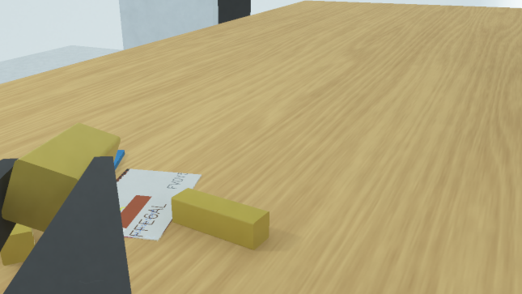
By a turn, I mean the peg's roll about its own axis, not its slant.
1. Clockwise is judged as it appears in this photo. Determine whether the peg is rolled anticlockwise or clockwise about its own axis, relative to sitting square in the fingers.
Clockwise
